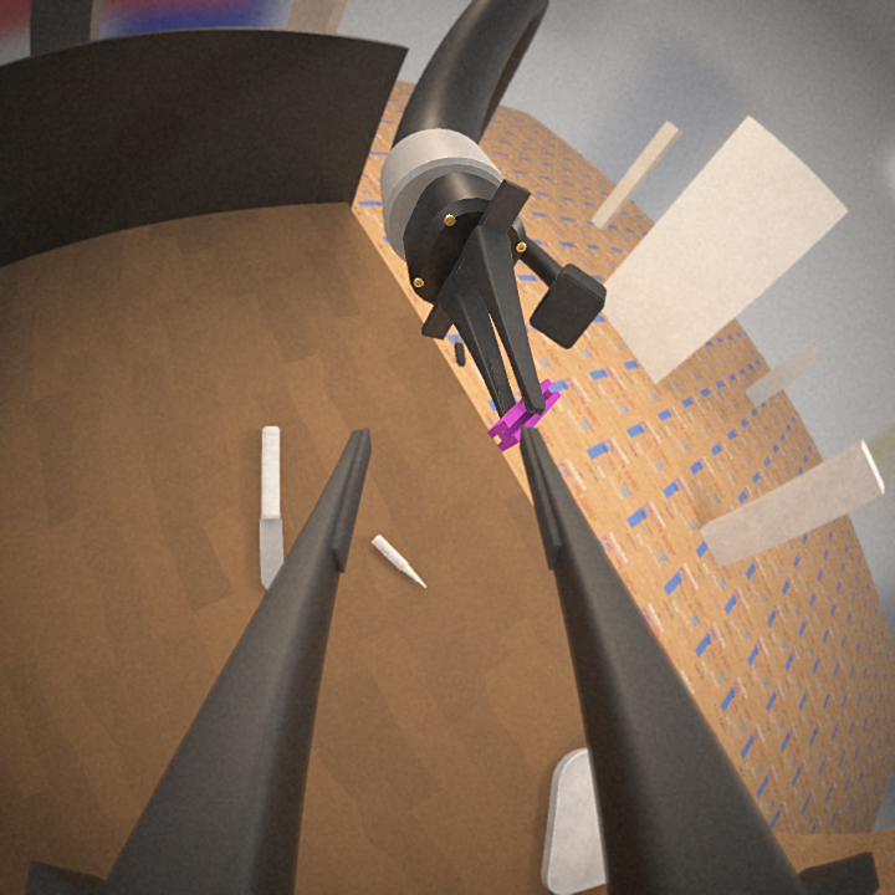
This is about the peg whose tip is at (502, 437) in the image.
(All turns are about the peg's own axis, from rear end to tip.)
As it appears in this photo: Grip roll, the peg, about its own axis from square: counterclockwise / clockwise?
clockwise

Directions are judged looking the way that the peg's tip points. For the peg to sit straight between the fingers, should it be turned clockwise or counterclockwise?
clockwise

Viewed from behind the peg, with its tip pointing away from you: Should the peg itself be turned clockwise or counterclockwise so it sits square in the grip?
clockwise
